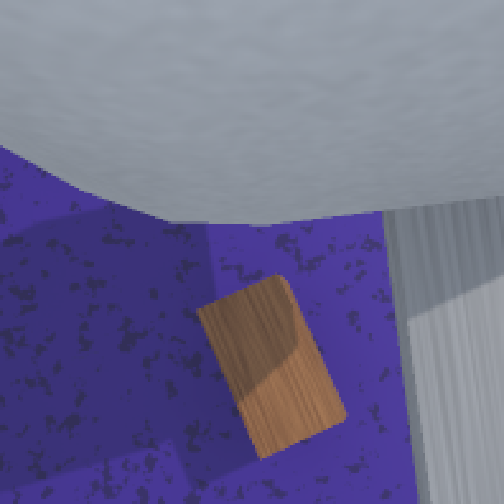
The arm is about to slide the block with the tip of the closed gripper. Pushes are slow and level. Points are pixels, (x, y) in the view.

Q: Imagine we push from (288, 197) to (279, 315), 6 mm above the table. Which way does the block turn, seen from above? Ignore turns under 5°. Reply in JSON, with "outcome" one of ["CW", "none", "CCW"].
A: {"outcome": "none"}

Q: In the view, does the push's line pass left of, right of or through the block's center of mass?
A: Through it

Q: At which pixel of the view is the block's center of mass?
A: (274, 364)

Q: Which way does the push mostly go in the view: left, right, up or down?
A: down
